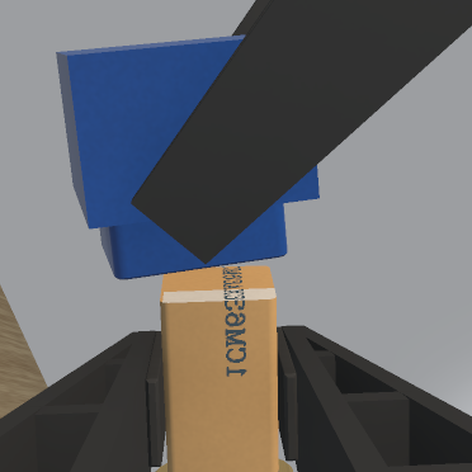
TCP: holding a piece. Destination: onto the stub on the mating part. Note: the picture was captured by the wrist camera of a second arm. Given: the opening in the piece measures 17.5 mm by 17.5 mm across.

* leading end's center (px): [189, 249]
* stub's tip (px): [217, 283]
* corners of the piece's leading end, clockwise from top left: [100, 244], [250, 223], [290, 256], [115, 281]
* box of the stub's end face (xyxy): [159, 265, 277, 303]
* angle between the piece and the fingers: 46°
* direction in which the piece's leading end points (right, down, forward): [0.09, 0.98, 0.20]
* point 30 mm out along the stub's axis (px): [211, 76]
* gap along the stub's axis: 4.4 mm
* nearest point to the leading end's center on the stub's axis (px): [216, 254]
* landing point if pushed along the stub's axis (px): [190, 278]

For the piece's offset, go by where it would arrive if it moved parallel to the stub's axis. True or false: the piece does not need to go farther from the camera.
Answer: True

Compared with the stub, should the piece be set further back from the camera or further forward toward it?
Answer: Further forward

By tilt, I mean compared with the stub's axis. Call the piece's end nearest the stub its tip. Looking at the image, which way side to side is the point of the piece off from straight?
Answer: Right

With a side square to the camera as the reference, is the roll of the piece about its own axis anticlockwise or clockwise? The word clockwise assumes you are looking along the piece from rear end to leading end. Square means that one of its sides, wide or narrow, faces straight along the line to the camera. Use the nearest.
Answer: anticlockwise

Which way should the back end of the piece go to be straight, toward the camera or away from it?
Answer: Toward the camera, by 2°.

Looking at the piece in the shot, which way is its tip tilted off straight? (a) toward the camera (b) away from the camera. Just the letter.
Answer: a

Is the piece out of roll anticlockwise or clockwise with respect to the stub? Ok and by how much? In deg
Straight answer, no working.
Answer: 11° anticlockwise

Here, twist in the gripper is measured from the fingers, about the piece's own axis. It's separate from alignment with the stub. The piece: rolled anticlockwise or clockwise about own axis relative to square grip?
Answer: anticlockwise
